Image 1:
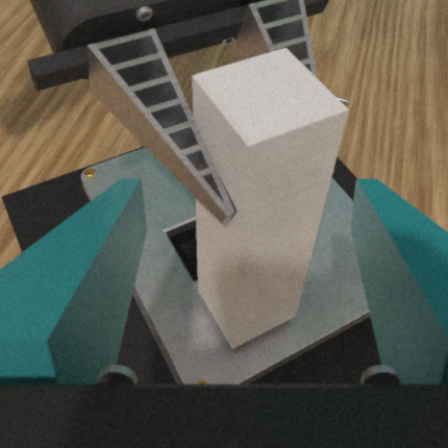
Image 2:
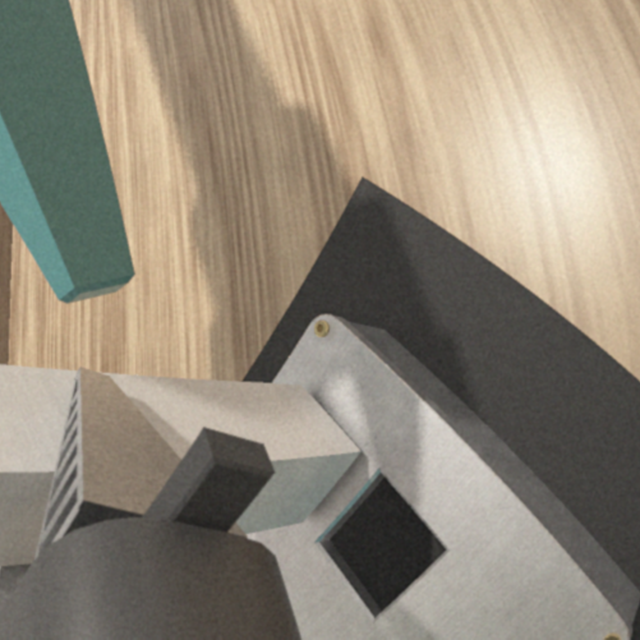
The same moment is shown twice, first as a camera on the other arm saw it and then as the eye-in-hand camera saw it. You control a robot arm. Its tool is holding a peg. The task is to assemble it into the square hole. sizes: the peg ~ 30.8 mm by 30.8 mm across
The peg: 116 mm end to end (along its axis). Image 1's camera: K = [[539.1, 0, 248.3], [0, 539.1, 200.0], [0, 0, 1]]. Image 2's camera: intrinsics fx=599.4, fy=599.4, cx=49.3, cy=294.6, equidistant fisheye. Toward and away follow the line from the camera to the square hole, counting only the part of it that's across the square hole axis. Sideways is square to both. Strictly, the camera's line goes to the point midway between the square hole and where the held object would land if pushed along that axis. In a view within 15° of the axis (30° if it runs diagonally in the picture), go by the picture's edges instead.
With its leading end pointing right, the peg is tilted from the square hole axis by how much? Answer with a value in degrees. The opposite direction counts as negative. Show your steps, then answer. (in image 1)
Leading end at (246, 304)
50 mm back along its center line: (253, 235)
If it were straight, that would be at (250, 236)
The difference has a component of 2.7 px right
At about 2.77 px/mm, that's 2.7 / 2.77 = 1.0 mm
Its tail end leans asin(1.0 / 50) = 1° that way, so its leading end points left
So: -1
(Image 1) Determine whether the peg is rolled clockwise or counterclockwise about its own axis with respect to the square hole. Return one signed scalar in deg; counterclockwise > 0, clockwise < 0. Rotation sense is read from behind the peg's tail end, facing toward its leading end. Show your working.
Across its leading end, its midline runs from (217, 318) to (274, 291)
Matched to the square hole, that would run from (217, 318) to (274, 291)
So it's rolled about 0°
So: 0
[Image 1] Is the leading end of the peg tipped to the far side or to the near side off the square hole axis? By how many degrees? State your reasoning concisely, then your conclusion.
If it were straight, the peg would be seen about 29° from end-on
It's seen about 29° from end-on
Its tail end leans 29 - 29 = 0°
So: 0°
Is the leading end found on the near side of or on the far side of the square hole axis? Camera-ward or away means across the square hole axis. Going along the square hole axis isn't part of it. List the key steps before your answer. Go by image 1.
Image 1: leading end at (246, 304), square hole at (209, 241)
Image 2: leading end at (305, 453), square hole at (377, 547)
Let g be the gap along the axis, d the offset away from image 1's camera, and s the offset to the right in image 1
s ≈ 17.1 mm
In image 1 it looks -27.7 mm out along the axis: 0.58 g + 0.81 d - 0.05 s = -27.7
In image 2 it looks -35.5 mm across the axis (down is positive): 1.0 d - 0.07 s = -35.5
Solving: g = 1.6 mm, d = -34.3 mm
So: Near side
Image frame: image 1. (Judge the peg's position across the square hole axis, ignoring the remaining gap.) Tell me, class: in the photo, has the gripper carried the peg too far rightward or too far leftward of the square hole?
It has carried it too far rightward.
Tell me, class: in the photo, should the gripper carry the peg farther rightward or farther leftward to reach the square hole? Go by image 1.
It should carry it farther leftward.
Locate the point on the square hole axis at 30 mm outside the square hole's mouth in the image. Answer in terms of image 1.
(207, 201)
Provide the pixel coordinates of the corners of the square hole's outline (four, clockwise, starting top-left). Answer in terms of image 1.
(165, 230), (222, 207), (254, 252), (194, 280)
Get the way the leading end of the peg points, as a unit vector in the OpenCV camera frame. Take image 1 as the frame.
[-0.06, 0.64, 0.76]
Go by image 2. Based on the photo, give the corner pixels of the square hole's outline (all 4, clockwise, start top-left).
(379, 472), (445, 550), (373, 619), (317, 542)
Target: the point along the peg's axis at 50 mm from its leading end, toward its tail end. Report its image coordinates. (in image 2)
(189, 461)
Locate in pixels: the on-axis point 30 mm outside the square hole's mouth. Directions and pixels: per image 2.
(321, 565)
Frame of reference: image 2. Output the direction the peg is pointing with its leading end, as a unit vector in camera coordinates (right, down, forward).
[0.87, 0.13, 0.47]
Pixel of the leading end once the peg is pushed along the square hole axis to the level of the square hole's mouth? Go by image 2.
(308, 453)
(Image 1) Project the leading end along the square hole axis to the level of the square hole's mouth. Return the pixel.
(245, 307)
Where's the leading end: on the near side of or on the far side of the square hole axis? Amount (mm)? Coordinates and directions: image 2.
Far side, 20.7 mm
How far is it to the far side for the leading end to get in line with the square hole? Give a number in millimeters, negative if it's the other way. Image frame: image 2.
-20.7
